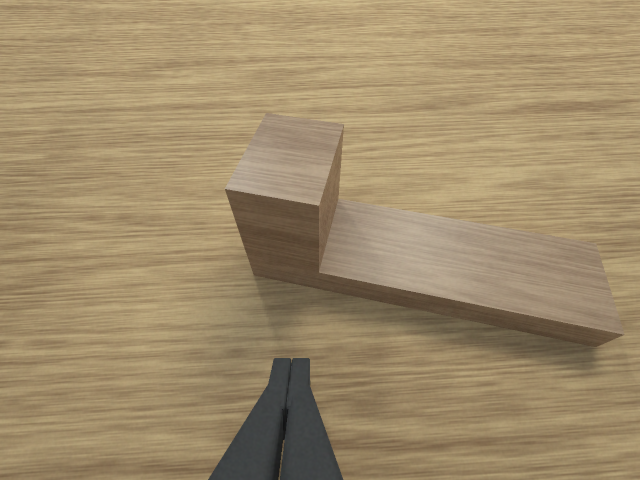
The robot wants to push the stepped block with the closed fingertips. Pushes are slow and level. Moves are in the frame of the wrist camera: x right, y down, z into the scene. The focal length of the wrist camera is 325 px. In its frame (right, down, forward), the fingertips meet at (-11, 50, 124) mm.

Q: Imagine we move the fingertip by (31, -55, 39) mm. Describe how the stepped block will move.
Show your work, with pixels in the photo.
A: The push goes from (292, 371) to (360, 231).
In the photo, it goes mostly up.
The center of mass is at (377, 237). Projected to the push's height, it's at (374, 248).
The push's line passes left of the center of mass.
Pushing up, left of the center of mass, turns it clockwise.
Answer: It slides, and turns clockwise by about 15° (seen from above).

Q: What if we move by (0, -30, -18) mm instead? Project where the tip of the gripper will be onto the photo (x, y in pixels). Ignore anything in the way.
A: (287, 302)

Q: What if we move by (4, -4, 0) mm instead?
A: (303, 361)
